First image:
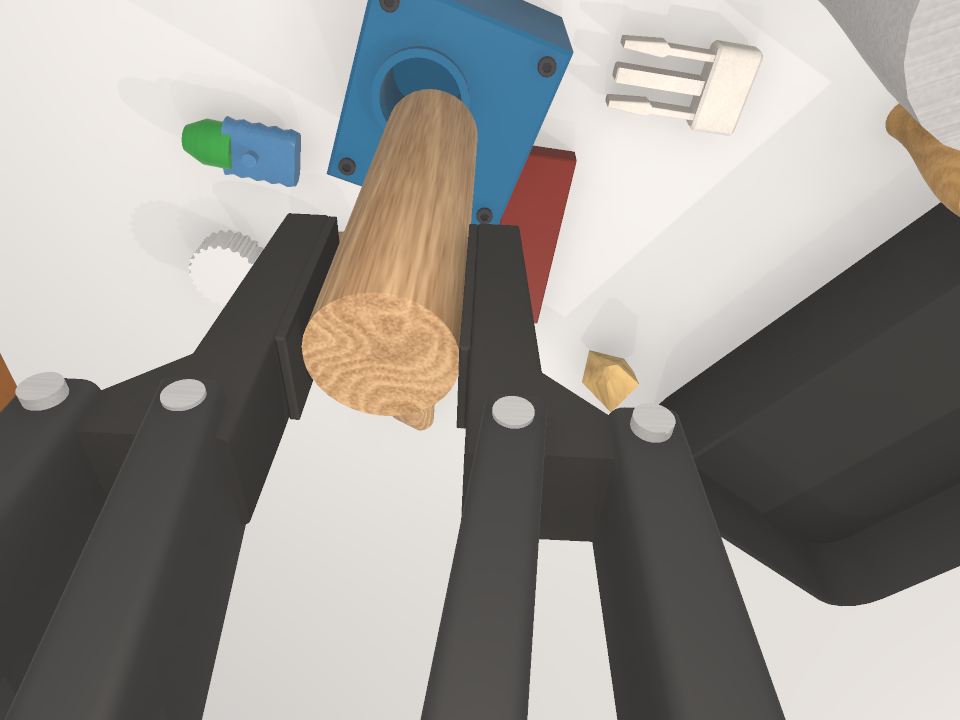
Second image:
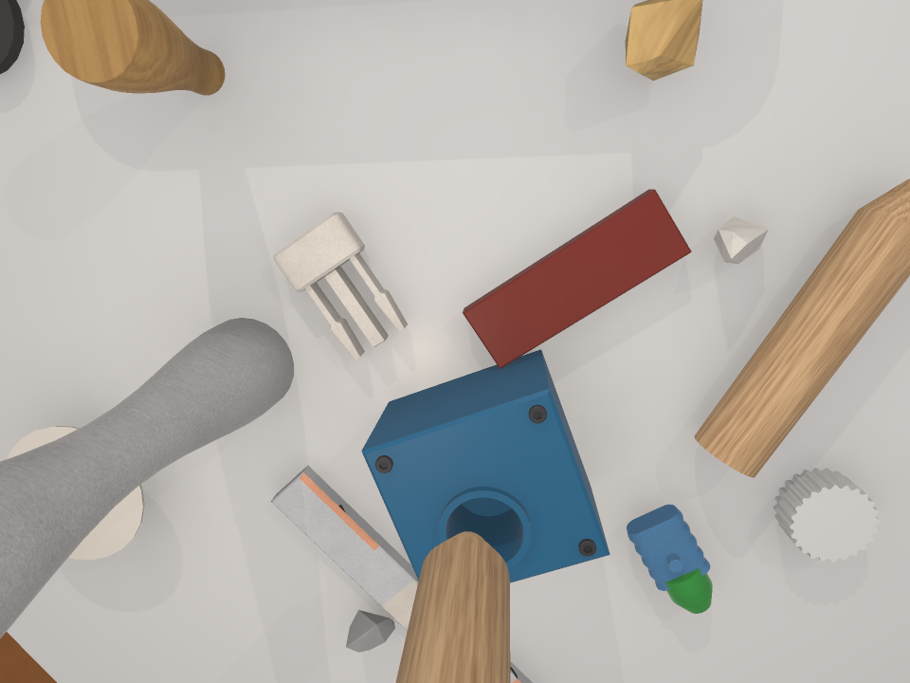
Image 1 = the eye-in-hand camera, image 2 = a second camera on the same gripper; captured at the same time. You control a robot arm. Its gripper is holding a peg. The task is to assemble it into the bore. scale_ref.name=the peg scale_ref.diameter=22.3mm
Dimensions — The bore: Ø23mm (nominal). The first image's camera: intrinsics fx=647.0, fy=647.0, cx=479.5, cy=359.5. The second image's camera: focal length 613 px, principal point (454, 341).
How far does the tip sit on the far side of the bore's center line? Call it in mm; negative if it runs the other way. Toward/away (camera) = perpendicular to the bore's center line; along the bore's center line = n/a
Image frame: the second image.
-3.6
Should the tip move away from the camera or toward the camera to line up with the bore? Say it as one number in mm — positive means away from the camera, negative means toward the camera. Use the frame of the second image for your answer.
3.6
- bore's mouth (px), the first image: (420, 101)
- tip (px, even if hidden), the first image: (436, 117)
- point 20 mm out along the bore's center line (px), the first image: (412, 126)
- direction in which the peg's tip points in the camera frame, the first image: [0.03, -0.63, 0.78]
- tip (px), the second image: (468, 547)
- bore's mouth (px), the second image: (484, 533)
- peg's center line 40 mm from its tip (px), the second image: (456, 656)
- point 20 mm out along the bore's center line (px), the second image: (481, 574)
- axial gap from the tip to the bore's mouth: 14.2 mm
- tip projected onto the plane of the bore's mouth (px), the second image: (471, 520)
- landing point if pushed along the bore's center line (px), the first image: (440, 100)
